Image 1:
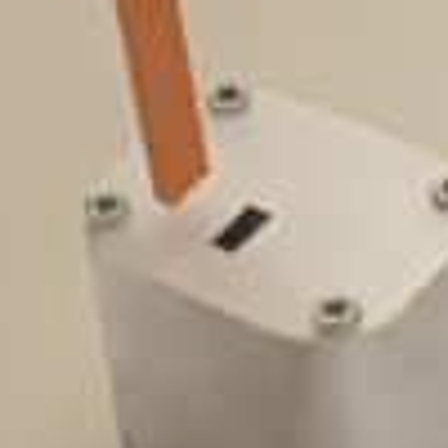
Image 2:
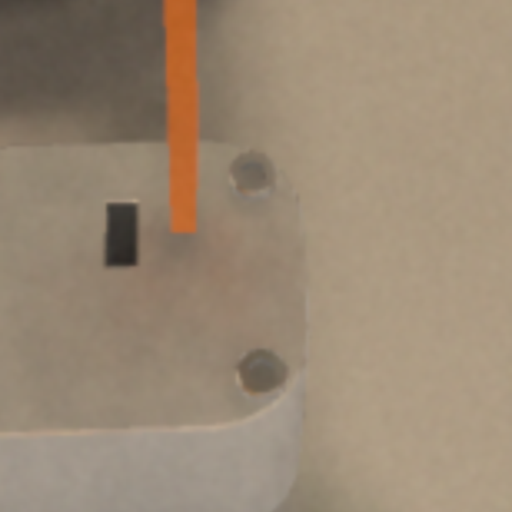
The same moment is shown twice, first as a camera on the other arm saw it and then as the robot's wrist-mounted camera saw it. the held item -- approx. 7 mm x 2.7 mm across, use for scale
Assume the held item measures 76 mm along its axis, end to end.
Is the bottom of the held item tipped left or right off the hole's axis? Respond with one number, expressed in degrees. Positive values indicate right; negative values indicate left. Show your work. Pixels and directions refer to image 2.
Bottom at (184, 205)
30 mm back along its center line: (182, 50)
If it were straight, that would be at (175, 58)
The difference has a component of 7.3 px right
At about 10.65 px/mm, that's 7.3 / 10.65 = 0.7 mm
Its top leans asin(0.7 / 30) = 1° that way, so its bottom points left
Answer: -1
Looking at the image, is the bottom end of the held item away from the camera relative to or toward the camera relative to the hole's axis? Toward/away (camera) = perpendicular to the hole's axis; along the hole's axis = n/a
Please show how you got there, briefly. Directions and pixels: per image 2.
Image 2: bottom at (184, 205), hole at (121, 233)
Image 1: bottom at (183, 188), hole at (241, 228)
Let g be the gap along the axis, d the offset away from image 2's camera, and s the offset to the right in image 2
s ≈ 7.1 mm
In image 2 it looks 2.0 mm out along the axis: 0.45 g + 0.89 d - 0.04 s = 2.0
In image 1 it looks 5.4 mm out along the axis: 0.75 g - 0.53 d + 0.41 s = 5.4
Solving: g = 3.8 mm, d = 0.7 mm
Answer: away
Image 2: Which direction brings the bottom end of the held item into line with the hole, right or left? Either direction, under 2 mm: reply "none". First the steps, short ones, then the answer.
Bottom at (184, 205), hole at (121, 233)
Gap along the axis ≈ 3.8 mm
Pushed straight in, it lands at (185, 221)
Its miss has a component of 64.7 px right
Scale that way ≈ 9.1 px/mm
Offset = 64.7 / 9.1 = 7.1 mm
Answer: left
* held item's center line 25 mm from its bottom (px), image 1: (150, 20)
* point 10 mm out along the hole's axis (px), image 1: (232, 162)
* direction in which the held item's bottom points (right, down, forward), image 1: [0.17, 0.81, 0.57]
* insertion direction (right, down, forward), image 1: [0.14, 0.82, 0.56]
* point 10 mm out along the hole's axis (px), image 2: (115, 190)
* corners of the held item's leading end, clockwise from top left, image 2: (172, 177), (197, 177), (196, 234), (171, 234)
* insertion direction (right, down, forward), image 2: [-0.01, 0.55, 0.84]
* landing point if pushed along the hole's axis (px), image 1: (186, 213)
